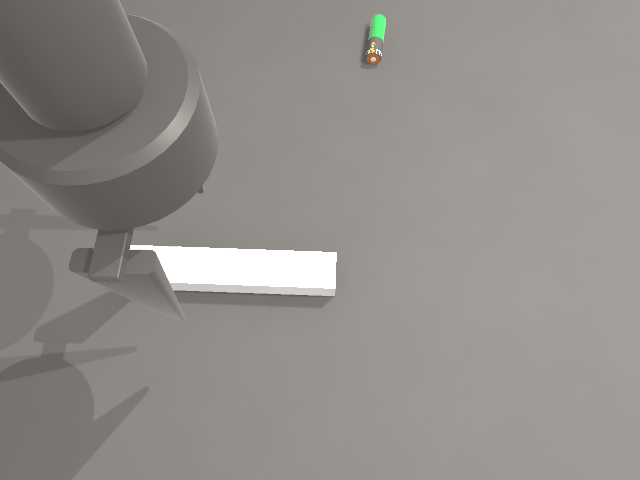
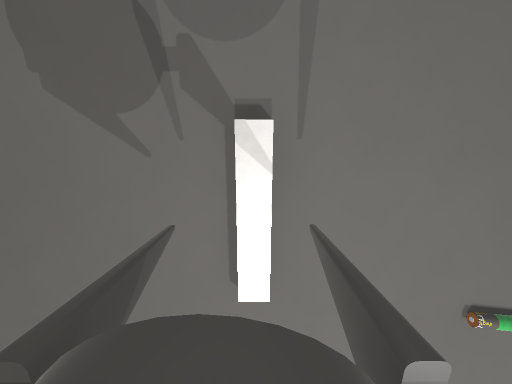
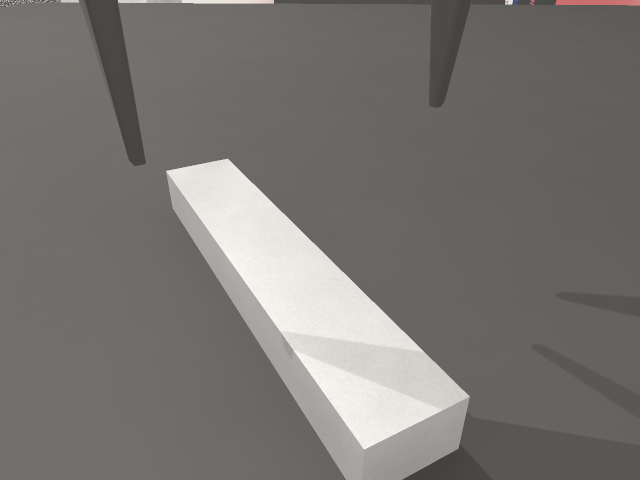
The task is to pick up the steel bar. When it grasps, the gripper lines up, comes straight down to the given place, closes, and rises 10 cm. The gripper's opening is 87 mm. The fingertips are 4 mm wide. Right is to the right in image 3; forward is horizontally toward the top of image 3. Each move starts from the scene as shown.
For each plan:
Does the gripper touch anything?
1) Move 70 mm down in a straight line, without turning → Yes.
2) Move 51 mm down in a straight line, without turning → No.
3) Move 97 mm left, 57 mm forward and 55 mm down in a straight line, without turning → Yes.
